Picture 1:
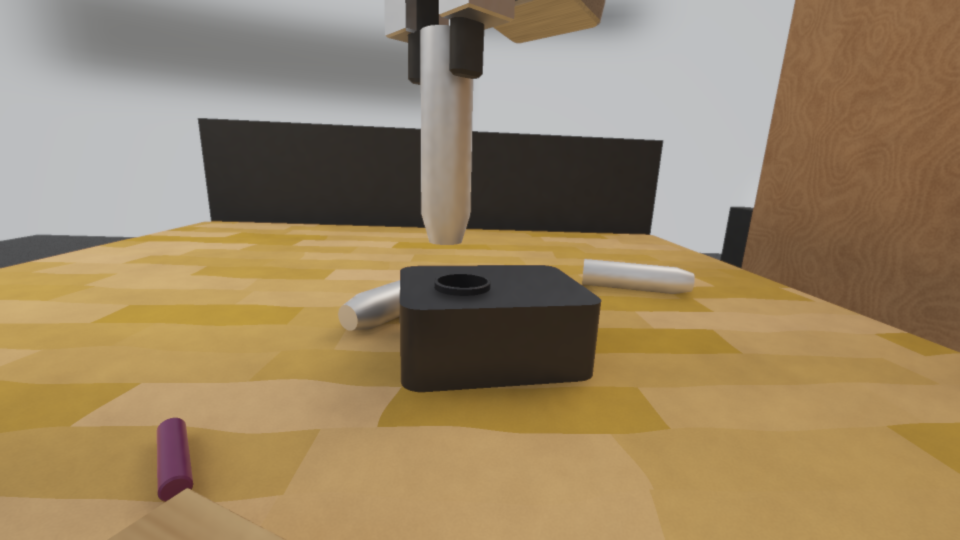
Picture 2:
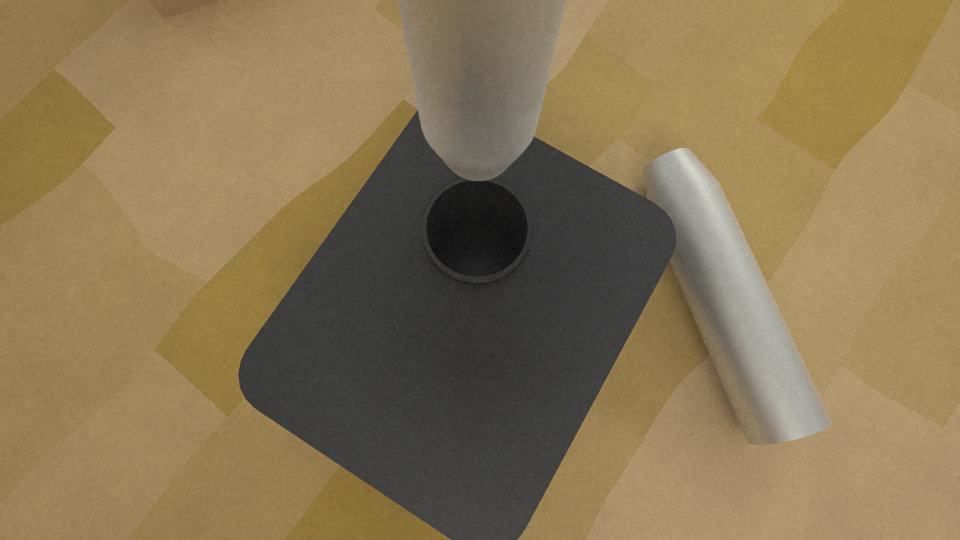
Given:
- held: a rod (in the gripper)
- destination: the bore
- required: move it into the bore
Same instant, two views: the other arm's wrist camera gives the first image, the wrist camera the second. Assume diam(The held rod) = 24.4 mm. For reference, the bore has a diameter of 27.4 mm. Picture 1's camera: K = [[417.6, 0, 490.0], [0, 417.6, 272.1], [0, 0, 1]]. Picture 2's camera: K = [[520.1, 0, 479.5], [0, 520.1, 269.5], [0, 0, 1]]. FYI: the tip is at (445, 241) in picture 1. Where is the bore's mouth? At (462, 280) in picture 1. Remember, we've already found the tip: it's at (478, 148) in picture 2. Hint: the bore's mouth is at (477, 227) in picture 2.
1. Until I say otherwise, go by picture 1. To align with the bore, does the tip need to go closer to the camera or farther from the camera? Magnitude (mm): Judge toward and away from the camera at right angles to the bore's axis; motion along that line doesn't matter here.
7.2 mm farther
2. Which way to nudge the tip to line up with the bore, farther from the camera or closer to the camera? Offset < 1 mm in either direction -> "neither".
Farther
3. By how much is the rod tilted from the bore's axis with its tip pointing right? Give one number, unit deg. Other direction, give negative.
0
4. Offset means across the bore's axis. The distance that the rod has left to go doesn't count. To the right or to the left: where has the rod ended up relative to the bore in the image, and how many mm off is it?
To the left, 9.3 mm
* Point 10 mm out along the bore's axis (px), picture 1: (463, 262)
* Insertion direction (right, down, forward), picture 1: [-0.04, 0.97, 0.25]
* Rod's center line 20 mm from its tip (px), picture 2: (479, 100)
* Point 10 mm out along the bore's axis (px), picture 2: (477, 214)
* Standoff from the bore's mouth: 22.5 mm
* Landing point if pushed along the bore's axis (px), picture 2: (477, 186)
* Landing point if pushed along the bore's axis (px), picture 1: (445, 284)
